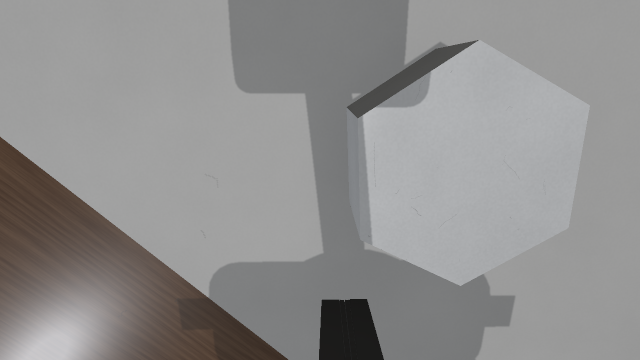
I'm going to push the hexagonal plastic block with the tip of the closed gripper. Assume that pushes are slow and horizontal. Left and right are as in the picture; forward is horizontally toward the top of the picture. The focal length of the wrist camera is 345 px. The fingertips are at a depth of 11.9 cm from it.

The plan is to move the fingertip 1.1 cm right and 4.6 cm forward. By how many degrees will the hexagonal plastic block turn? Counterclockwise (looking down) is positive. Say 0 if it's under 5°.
-20

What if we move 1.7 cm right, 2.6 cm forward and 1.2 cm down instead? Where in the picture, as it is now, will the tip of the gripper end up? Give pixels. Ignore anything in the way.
(390, 234)

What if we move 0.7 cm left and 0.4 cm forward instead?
(322, 311)

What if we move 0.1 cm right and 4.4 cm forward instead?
(350, 199)

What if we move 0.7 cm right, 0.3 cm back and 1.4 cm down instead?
(358, 303)
